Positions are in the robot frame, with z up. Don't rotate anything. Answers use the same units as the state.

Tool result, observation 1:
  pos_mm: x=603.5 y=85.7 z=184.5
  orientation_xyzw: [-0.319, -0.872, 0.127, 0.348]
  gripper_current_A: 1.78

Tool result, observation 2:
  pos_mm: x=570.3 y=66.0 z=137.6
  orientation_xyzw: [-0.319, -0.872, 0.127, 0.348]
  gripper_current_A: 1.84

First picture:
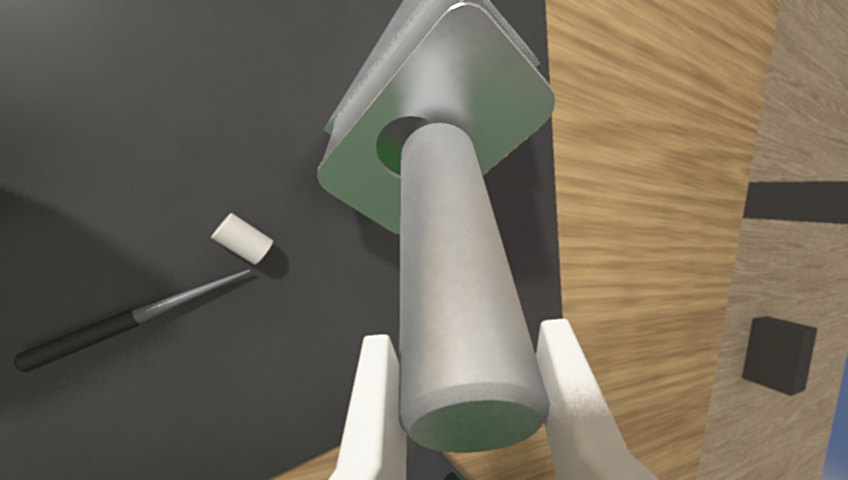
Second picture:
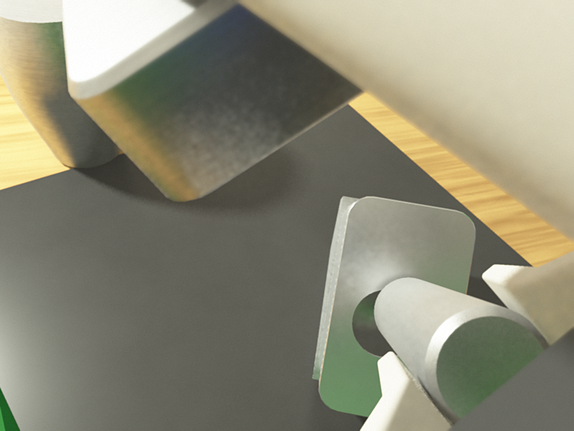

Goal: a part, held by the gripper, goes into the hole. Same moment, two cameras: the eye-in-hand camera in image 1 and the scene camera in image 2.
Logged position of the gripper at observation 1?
x=603.5 y=85.7 z=184.5
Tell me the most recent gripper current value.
1.84 A
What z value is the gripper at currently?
137.6
